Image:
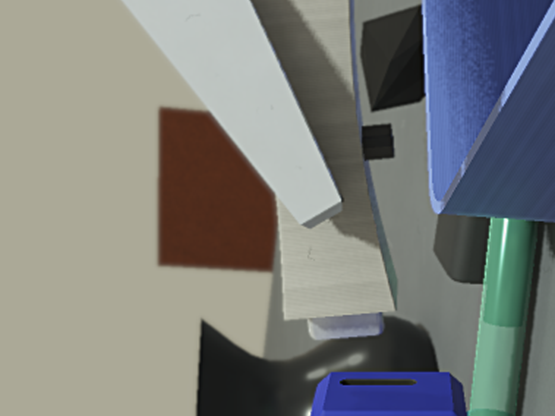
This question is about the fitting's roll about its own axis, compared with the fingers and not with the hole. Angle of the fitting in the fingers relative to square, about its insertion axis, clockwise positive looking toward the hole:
+8°

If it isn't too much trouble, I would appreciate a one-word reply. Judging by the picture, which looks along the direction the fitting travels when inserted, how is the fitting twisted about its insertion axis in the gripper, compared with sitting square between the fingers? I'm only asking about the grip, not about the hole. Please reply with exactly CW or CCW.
CW

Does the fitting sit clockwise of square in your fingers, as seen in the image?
Yes

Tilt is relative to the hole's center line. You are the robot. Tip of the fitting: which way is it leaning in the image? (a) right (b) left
a

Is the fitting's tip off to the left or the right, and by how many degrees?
The right, 6°

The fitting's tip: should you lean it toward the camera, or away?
toward

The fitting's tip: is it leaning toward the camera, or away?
away

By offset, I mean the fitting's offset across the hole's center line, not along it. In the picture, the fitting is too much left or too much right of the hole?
Too much left
